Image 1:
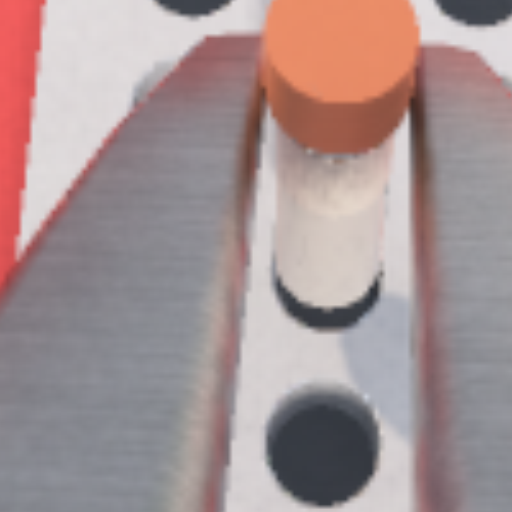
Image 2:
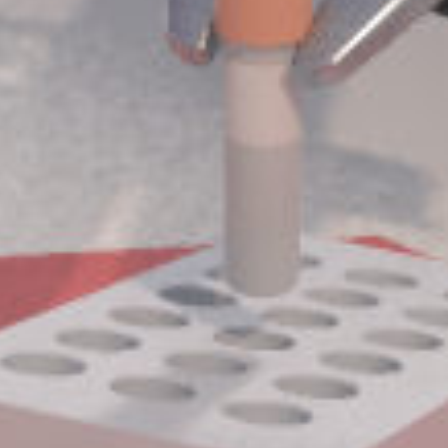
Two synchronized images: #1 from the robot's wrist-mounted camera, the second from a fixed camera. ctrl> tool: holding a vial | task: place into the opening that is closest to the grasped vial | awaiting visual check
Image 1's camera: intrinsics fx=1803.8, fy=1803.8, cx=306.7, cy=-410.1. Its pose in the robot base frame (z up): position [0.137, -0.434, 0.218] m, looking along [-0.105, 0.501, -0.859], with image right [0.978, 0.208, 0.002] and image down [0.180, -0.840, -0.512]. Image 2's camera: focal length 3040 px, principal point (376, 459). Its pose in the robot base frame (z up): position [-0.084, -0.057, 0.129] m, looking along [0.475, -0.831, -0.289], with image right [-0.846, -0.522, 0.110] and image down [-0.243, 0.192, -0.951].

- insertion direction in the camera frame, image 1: [0.00, 0.51, 0.86]
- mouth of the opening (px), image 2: (253, 339)
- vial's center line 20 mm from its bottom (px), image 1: (332, 171)
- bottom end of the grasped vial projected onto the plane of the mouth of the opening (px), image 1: (326, 274)
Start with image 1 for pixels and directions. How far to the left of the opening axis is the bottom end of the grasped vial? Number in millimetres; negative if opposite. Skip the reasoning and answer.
0
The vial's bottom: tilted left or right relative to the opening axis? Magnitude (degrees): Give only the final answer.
0.9° left
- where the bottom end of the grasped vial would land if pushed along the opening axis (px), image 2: (255, 338)
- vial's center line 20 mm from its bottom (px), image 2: (262, 148)
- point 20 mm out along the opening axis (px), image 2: (268, 198)
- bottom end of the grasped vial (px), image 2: (261, 283)
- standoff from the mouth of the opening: 8 mm
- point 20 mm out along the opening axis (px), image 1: (330, 231)
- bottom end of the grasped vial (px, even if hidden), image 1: (327, 259)
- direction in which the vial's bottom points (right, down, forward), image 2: [-0.03, 0.89, 0.46]
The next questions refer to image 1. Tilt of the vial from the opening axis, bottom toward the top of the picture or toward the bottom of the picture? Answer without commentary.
down
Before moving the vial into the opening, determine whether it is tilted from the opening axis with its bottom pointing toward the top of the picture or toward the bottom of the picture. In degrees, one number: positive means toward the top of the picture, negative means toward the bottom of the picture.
-11.7
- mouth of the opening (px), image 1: (328, 271)
